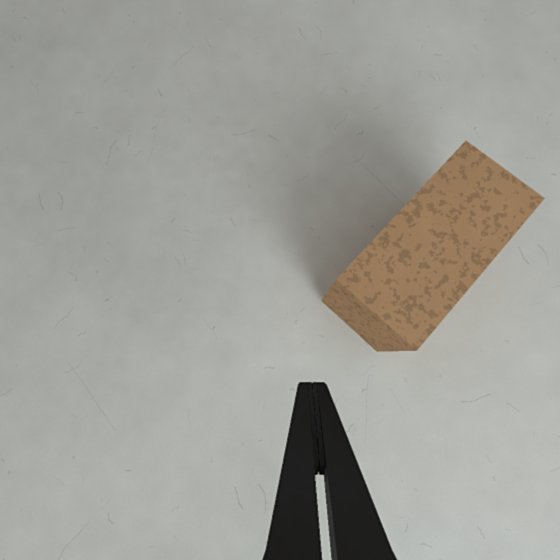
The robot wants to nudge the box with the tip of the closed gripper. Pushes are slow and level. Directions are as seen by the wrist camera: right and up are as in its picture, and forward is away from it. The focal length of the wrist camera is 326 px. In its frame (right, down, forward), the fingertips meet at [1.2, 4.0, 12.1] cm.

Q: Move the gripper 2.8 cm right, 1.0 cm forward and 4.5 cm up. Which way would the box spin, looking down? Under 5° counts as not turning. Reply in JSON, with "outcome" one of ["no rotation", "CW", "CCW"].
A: {"outcome": "CW"}
